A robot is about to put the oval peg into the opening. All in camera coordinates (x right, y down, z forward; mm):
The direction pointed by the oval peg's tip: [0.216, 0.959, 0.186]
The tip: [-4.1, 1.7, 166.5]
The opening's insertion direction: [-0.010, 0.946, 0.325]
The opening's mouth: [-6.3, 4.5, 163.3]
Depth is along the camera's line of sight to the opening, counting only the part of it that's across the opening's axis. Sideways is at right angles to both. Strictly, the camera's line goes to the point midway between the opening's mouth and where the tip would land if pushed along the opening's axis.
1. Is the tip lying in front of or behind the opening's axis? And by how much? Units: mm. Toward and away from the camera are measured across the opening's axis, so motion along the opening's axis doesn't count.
behind, 3.9 mm
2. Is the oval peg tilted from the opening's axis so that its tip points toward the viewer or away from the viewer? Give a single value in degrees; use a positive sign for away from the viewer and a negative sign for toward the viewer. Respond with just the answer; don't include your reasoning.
-8
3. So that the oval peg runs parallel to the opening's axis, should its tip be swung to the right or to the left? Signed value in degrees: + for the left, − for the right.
13
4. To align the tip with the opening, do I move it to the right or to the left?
left
